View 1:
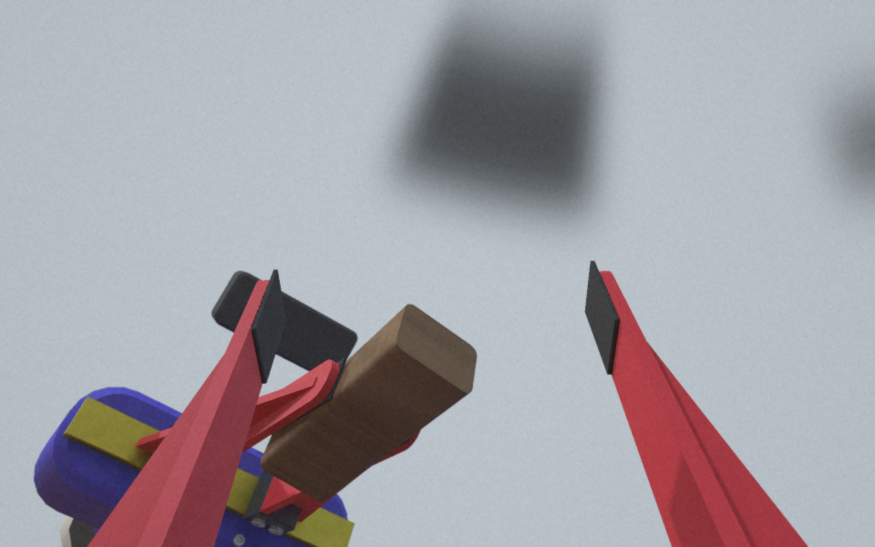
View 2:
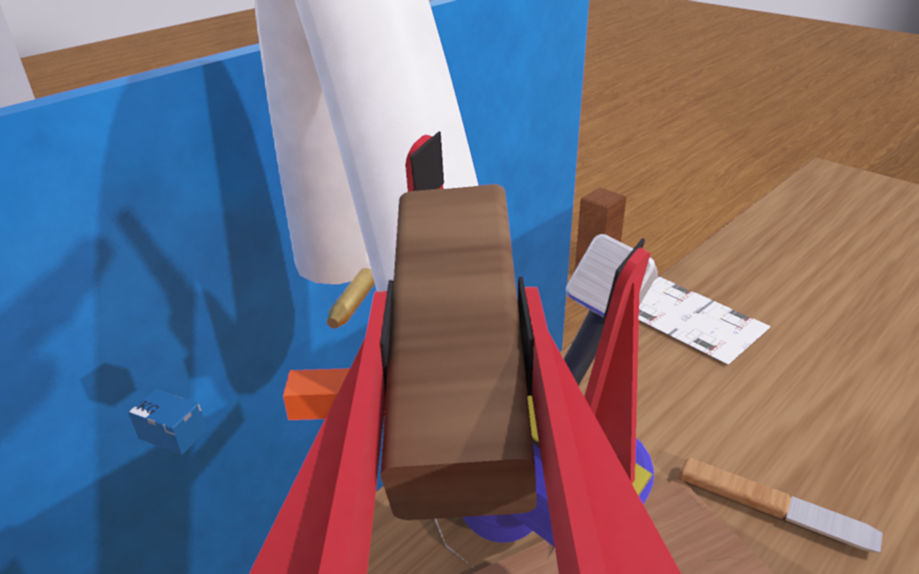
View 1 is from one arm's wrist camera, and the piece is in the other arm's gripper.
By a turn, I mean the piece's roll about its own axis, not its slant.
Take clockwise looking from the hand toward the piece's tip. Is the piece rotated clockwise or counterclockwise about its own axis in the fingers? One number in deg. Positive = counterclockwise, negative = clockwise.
4
